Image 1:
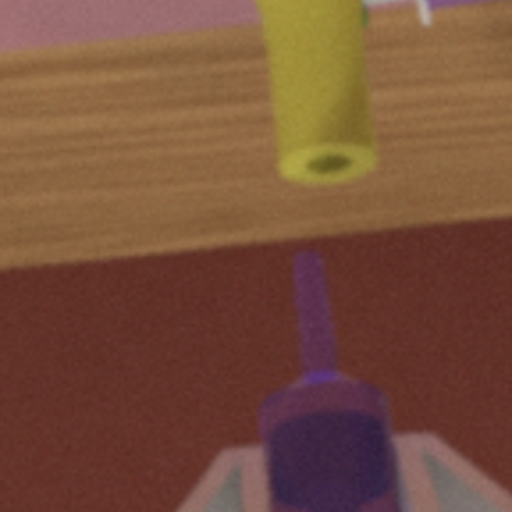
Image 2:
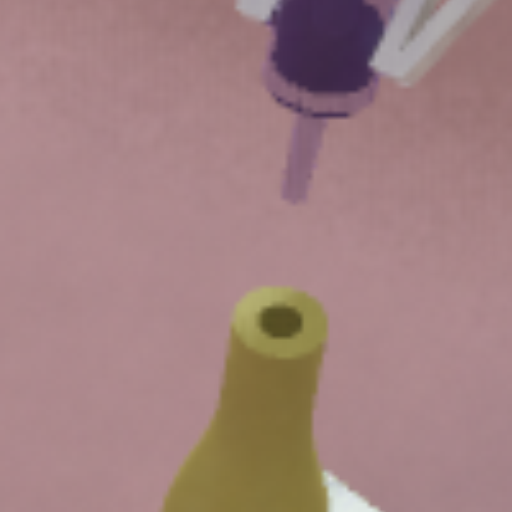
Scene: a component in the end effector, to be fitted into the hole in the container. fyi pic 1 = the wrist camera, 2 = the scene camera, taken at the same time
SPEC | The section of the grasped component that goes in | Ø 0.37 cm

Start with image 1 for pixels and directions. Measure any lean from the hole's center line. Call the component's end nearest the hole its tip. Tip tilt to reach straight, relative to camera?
8° toward the camera.
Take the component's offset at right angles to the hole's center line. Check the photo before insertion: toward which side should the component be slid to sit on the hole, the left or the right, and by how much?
The right, 3 mm
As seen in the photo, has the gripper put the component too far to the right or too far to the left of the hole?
It has put it too far to the left.
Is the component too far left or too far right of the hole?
left
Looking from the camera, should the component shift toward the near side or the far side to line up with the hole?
Far side
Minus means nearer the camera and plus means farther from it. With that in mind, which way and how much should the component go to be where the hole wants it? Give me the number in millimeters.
+7 mm
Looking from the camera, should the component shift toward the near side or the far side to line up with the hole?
Far side
